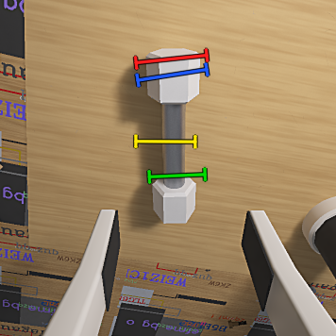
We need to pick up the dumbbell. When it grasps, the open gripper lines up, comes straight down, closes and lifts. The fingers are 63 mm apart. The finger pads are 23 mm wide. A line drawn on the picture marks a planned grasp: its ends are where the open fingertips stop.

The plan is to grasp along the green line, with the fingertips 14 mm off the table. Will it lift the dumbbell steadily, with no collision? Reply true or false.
false
